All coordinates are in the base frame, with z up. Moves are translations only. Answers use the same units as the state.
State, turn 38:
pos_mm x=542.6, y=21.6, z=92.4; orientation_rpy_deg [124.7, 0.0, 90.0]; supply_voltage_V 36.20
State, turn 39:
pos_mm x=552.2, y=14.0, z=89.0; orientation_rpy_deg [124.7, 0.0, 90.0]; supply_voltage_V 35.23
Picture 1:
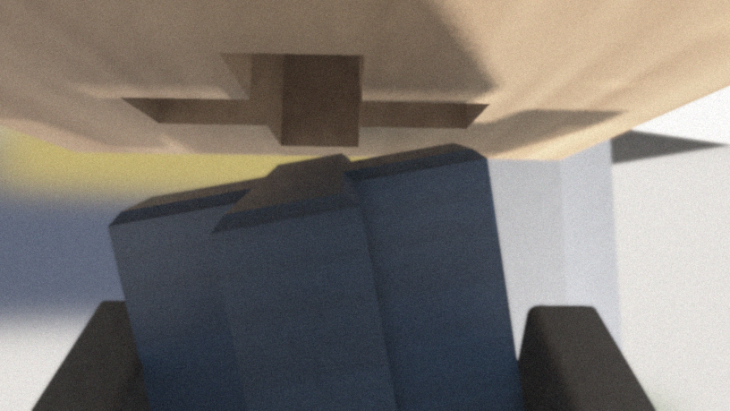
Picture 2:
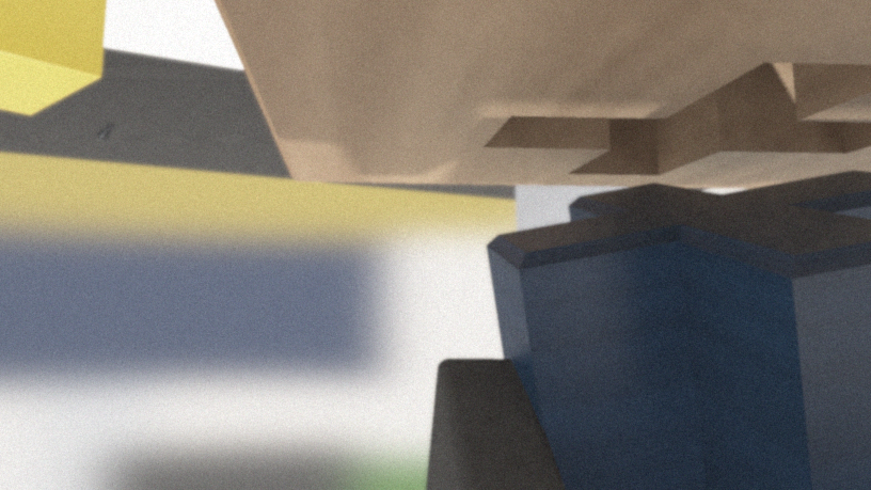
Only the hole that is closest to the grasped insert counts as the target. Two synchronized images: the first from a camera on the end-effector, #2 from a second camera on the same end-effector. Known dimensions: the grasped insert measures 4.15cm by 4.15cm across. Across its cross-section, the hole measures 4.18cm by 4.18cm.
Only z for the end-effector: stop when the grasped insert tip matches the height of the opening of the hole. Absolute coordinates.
x=552.2, y=14.0, z=81.2
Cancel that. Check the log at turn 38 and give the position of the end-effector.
x=542.6, y=21.6, z=92.4
